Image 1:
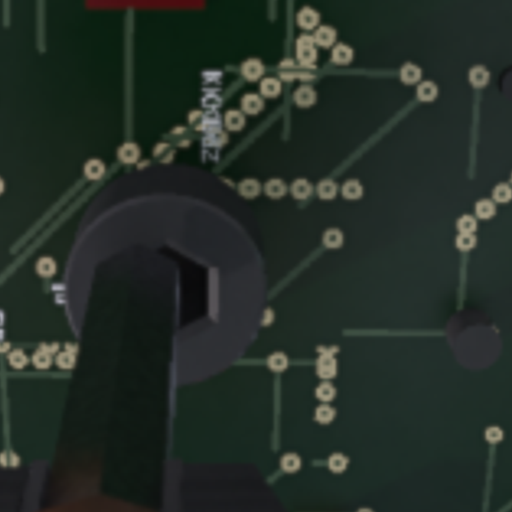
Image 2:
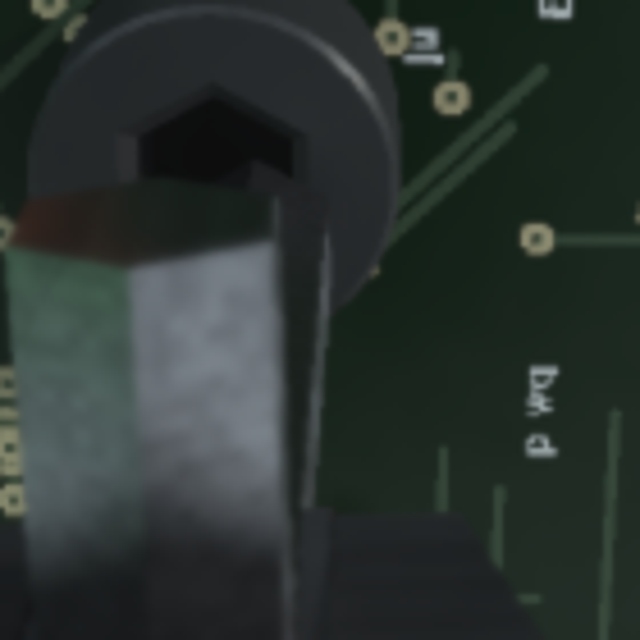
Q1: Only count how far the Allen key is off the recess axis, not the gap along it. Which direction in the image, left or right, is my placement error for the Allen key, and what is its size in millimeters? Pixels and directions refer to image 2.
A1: Right, 2.6 mm
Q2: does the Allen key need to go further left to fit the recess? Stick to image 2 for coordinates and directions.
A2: yes
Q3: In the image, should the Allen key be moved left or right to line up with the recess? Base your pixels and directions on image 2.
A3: Left
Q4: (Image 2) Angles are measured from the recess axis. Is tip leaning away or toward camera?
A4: away
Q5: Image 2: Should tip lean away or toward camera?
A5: toward
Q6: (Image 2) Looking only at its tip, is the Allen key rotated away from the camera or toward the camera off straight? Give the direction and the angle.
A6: Away from the camera, 2°
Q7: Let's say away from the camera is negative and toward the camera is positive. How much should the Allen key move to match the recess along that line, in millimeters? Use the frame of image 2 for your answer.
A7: +1.4 mm
